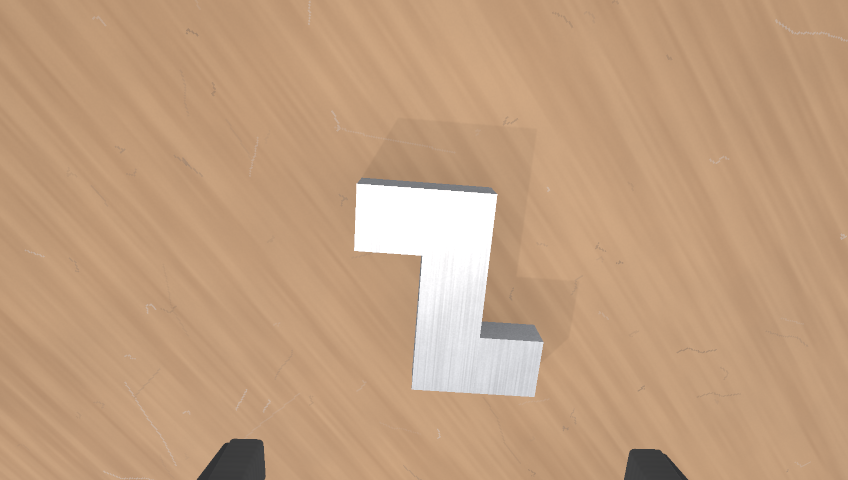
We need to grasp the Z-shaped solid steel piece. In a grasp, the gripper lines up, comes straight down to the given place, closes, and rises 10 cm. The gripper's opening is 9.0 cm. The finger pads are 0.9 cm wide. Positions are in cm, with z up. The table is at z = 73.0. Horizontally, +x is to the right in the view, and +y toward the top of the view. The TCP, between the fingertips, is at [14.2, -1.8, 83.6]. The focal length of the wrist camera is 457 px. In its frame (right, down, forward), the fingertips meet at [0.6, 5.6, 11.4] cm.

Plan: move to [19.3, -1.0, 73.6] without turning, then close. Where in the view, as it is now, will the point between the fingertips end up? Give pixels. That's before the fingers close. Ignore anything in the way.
[545, 286]

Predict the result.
A finger hits the Z-shaped solid steel piece on the way in.
